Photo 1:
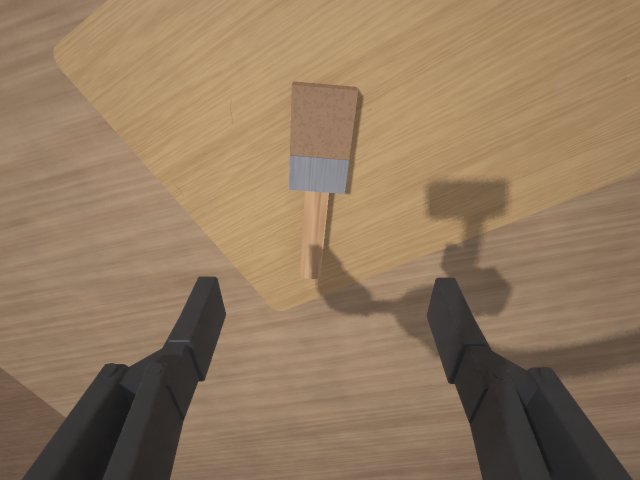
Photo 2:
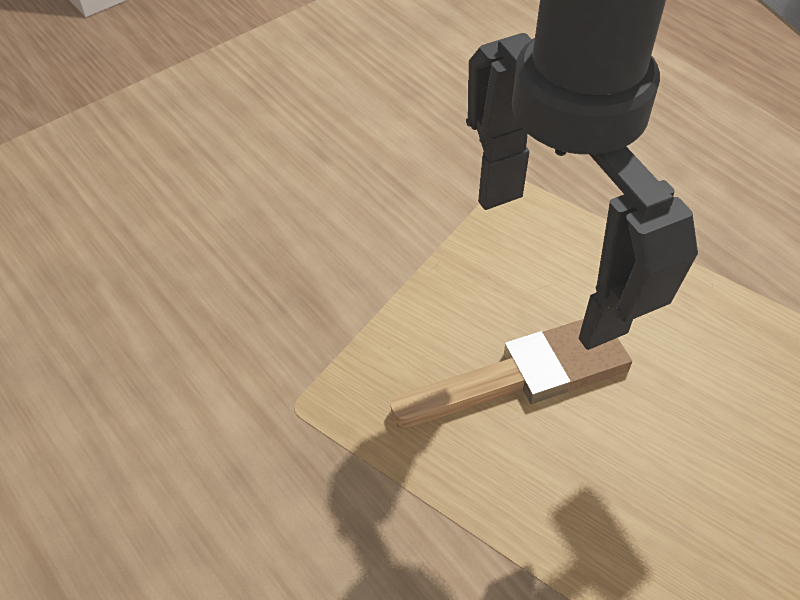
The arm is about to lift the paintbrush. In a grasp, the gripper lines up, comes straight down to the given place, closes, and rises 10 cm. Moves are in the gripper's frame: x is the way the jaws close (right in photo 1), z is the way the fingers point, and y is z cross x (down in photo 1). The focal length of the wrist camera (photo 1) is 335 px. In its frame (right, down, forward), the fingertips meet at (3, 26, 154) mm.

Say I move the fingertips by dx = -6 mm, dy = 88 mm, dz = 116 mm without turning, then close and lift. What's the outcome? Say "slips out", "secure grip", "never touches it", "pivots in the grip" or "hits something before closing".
secure grip

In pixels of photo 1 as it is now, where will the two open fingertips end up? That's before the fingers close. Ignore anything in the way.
(265, 276) and (372, 276)

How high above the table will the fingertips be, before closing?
8 mm

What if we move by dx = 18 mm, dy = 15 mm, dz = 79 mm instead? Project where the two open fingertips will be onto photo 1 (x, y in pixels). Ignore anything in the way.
(282, 231) and (423, 231)

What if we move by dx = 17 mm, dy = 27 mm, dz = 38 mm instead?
(274, 284) and (434, 284)

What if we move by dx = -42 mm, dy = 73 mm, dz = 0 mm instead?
(173, 385) and (336, 387)
